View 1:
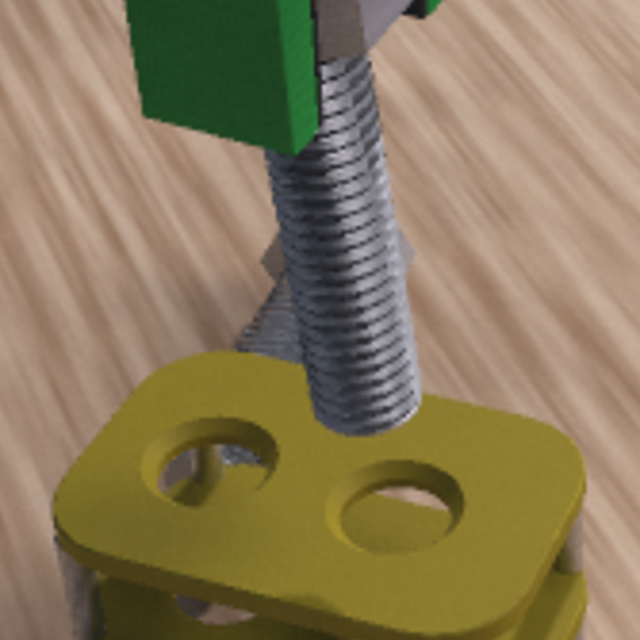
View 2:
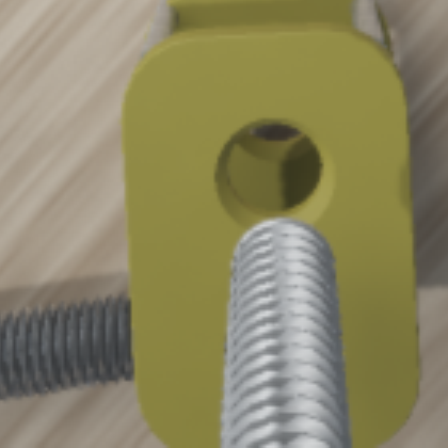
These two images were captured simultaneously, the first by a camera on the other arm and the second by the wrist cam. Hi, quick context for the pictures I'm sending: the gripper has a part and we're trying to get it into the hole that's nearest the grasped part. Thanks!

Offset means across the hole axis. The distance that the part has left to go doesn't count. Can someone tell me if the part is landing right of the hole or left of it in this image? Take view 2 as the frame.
It's landing right of it.

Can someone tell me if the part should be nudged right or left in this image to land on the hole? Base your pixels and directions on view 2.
It should be nudged left.

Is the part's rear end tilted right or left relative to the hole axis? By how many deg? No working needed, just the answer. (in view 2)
right, 1°

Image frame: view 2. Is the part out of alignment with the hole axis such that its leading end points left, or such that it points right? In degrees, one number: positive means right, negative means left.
-1

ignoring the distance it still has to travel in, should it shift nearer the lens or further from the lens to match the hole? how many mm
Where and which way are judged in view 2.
nearer the lens, 2.2 mm

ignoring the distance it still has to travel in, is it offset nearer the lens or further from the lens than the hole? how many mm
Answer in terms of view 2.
further from the lens, 2.2 mm

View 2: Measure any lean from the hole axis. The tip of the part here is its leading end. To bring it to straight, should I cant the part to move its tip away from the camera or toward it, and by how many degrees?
Tip away from the camera, 4°

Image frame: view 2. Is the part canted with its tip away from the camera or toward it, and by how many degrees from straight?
Tip toward the camera, 4°

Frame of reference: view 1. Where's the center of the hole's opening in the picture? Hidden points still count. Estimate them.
(395, 506)

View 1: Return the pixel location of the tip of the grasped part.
(368, 404)

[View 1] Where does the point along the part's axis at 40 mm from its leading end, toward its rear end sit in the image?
(327, 170)

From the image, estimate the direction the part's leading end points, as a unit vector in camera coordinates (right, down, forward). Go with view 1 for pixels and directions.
[0.05, 0.81, 0.59]

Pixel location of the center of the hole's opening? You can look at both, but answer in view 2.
(274, 177)

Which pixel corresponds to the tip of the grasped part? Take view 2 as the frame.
(283, 263)

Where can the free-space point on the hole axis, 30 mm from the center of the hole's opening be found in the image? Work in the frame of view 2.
(272, 292)

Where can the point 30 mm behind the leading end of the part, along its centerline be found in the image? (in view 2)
(285, 436)

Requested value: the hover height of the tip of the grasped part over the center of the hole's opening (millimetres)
20.1 mm

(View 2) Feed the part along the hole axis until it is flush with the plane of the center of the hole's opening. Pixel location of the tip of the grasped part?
(283, 189)

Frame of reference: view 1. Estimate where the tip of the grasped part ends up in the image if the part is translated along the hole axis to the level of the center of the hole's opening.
(377, 508)

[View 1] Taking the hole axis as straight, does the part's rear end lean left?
yes

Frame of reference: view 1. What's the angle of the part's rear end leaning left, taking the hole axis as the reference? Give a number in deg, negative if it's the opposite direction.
4
